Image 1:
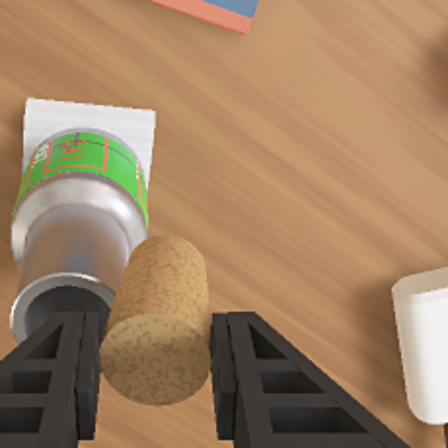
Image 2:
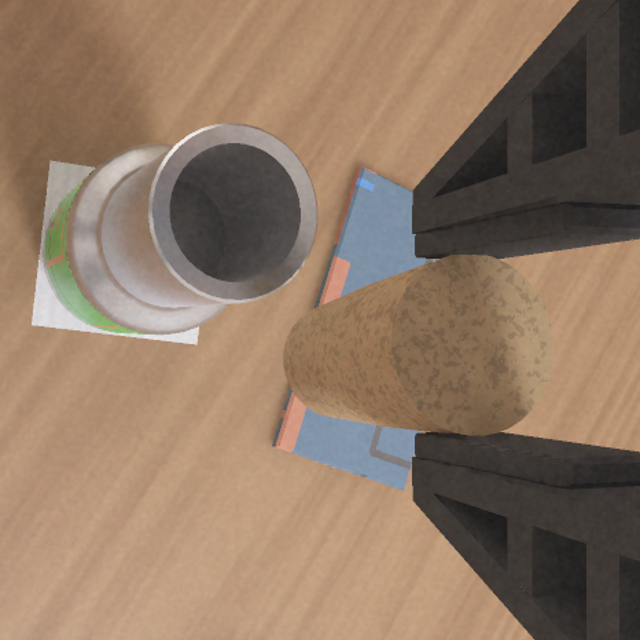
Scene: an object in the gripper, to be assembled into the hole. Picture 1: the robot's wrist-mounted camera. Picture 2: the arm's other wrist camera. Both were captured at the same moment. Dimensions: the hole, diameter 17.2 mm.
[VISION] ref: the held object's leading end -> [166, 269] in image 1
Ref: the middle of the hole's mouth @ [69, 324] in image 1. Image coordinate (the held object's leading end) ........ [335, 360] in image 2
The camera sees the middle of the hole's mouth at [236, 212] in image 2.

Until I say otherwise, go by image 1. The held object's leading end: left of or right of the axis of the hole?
Right
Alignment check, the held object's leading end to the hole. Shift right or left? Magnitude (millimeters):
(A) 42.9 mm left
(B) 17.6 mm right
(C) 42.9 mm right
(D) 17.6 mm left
D
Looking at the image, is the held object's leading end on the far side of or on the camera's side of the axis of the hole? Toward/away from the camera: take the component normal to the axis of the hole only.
Camera's side
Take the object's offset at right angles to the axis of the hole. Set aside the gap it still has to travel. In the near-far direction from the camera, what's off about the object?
It's too near the camera.
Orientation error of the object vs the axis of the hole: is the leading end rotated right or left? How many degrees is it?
Right, 6 degrees
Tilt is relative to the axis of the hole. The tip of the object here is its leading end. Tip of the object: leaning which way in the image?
Right
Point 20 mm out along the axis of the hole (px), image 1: [62, 388]
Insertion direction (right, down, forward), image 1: [-0.02, -0.51, 0.86]
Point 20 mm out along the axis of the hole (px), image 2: [304, 188]
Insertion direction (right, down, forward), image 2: [-0.22, -0.02, 0.97]
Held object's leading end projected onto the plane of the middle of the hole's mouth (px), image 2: [329, 360]
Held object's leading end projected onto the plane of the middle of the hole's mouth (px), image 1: [166, 265]
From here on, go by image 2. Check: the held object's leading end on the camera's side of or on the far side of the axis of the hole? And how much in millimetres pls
Far side, 10.7 mm
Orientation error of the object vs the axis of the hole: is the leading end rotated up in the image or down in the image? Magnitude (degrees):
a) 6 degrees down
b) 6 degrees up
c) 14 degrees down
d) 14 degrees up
a
